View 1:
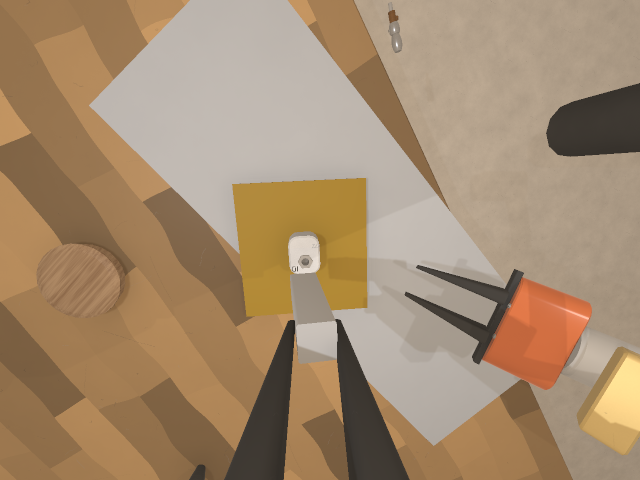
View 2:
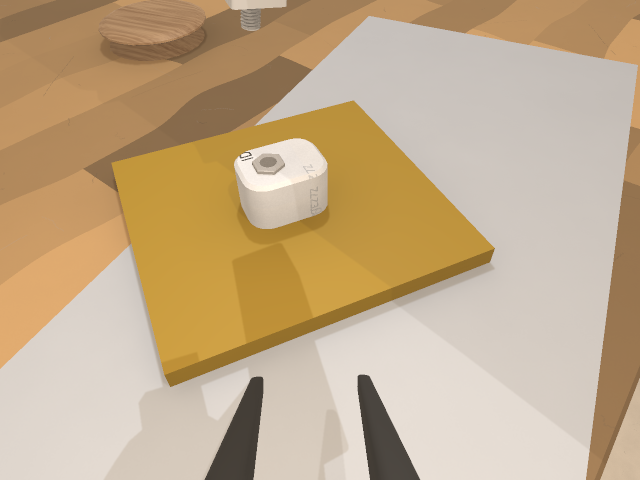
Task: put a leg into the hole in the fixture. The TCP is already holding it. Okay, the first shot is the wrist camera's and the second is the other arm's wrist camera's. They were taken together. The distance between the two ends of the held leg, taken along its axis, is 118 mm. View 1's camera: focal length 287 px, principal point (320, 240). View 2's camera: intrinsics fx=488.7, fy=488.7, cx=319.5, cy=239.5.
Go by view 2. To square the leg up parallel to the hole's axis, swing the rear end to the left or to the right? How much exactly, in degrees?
Left, 8 degrees
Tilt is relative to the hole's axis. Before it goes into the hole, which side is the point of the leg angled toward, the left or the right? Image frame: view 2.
It's angled toward the left.
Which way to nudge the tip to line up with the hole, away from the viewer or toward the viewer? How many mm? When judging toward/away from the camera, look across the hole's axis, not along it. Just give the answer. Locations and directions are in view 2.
Toward, 3 mm
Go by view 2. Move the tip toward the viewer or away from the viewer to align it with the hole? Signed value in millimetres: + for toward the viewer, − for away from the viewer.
3
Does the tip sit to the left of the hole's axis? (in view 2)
Yes
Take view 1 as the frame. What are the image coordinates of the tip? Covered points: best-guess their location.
(302, 282)
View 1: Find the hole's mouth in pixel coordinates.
(305, 261)
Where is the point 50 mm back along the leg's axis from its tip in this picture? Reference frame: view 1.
(307, 299)
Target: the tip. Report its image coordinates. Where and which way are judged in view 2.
(250, 26)
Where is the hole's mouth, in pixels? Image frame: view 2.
(268, 162)
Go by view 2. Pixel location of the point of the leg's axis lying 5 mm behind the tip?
(250, 14)
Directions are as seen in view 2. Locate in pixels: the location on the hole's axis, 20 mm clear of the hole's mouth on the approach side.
(264, 127)
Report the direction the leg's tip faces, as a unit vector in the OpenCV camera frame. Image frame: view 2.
[-0.12, 0.69, 0.72]
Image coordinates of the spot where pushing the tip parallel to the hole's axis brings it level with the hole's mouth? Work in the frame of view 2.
(266, 158)
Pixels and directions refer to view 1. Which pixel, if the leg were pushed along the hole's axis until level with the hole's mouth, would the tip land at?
(302, 261)
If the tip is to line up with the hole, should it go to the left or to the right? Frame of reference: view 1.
Right
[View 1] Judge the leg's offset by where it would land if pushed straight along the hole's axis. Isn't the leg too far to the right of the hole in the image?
No
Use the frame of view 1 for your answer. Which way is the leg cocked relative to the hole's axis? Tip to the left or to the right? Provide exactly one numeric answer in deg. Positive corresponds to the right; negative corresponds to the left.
-3
